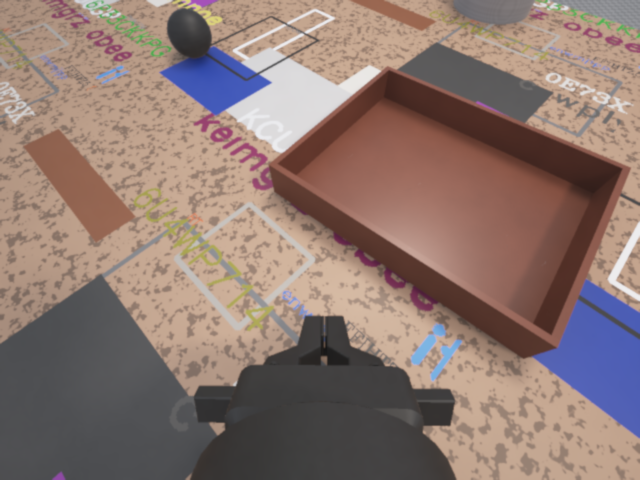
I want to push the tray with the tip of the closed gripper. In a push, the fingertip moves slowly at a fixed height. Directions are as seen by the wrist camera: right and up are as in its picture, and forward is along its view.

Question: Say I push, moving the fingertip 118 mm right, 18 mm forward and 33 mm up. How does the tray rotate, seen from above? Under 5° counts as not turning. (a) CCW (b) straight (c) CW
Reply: a
